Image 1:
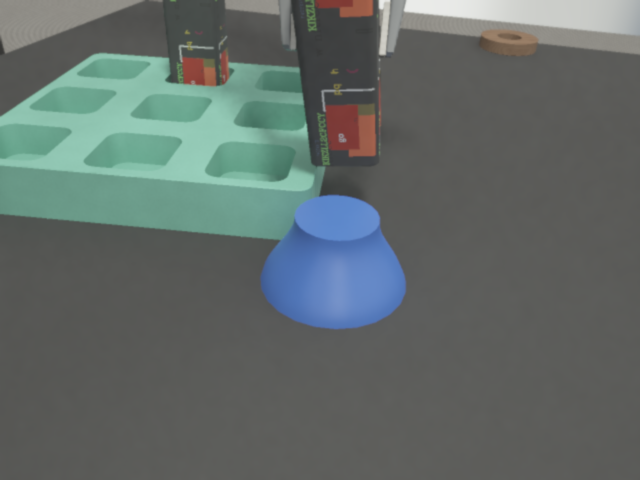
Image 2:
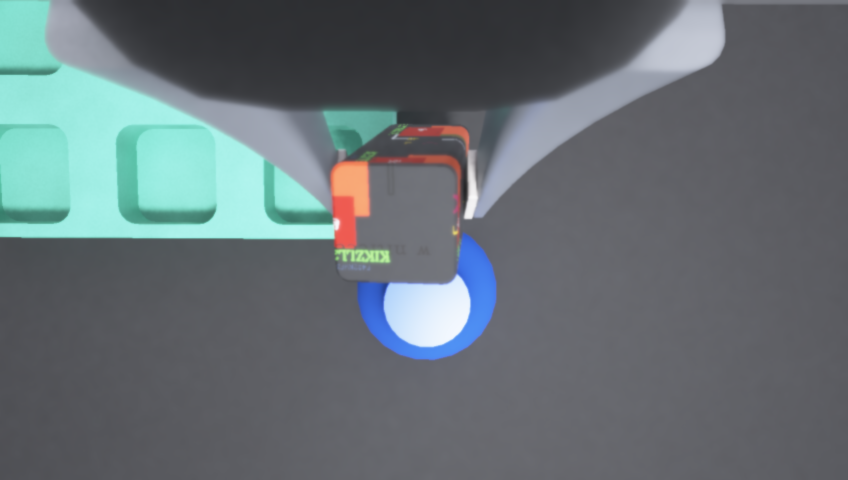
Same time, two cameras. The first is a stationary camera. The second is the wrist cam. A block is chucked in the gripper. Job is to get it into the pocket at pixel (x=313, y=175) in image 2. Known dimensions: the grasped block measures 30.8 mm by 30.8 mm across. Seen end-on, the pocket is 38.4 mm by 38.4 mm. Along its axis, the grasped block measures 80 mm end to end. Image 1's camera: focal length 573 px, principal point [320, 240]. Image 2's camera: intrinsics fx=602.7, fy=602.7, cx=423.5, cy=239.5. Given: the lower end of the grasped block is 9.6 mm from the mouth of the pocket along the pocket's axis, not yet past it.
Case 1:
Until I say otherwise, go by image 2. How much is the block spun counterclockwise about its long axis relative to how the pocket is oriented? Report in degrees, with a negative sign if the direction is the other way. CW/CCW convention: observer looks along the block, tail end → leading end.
0

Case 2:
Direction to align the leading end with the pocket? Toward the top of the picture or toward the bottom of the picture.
Down

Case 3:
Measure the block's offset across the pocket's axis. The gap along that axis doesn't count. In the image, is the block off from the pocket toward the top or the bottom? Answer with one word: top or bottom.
top

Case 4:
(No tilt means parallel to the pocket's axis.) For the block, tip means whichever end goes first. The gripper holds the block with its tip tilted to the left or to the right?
The tip is tilted to the right.

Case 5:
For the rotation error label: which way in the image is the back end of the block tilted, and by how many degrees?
Left, 6°

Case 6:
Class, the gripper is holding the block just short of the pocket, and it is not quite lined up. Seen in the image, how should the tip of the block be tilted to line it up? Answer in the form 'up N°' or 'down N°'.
down 13°

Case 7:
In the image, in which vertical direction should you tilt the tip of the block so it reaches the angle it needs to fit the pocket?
Down
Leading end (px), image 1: [346, 146]
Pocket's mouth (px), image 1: [251, 160]
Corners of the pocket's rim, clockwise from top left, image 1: [221, 140], [297, 146], [285, 183], [200, 175]
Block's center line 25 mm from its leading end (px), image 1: [343, 99]
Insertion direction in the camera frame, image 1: [-0.04, 0.83, 0.56]
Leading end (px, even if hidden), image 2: [427, 166]
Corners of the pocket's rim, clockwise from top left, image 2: [262, 125], [362, 125], [363, 225], [264, 224]
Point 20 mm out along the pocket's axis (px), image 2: [302, 174]
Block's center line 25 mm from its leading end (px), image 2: [419, 179]
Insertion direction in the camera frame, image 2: [0.00, -0.08, 1.00]
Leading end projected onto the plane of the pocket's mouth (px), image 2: [427, 167]
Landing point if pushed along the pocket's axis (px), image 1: [345, 165]
